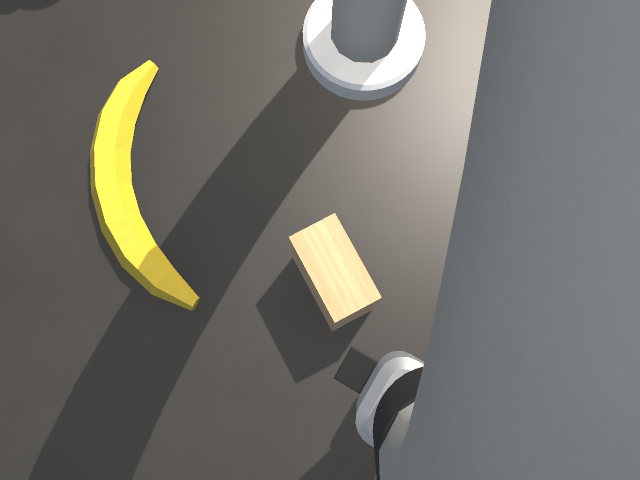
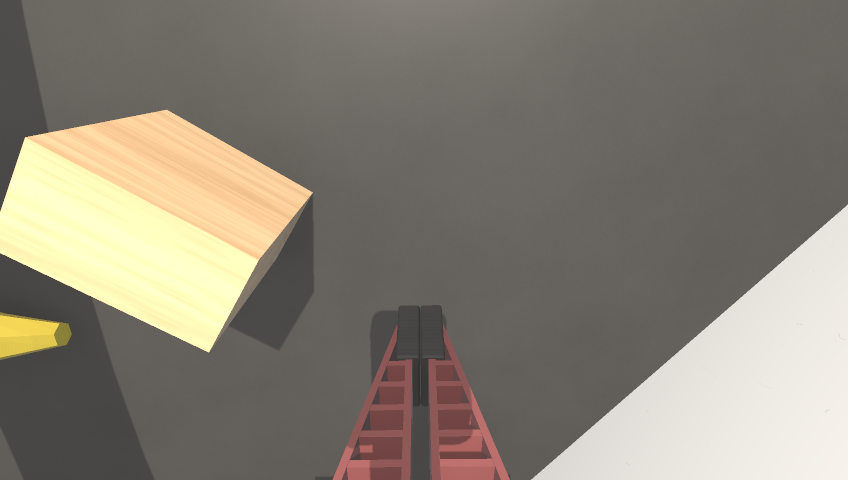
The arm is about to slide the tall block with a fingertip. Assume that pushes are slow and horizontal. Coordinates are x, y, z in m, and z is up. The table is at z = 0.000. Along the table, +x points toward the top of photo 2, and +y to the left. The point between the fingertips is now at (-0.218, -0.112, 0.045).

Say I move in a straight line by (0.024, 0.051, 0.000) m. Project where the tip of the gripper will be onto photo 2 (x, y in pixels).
(250, 258)

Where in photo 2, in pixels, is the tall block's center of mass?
(184, 214)

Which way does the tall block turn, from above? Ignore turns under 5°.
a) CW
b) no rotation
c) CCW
b
